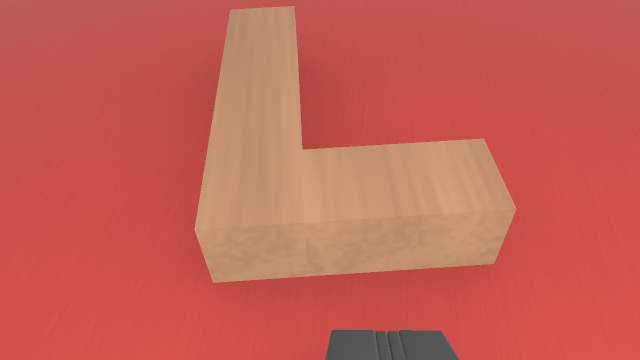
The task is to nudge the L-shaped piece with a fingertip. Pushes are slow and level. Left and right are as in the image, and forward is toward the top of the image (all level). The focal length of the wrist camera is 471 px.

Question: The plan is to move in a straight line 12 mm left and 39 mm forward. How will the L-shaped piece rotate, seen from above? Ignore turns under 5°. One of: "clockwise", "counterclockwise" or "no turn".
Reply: no turn
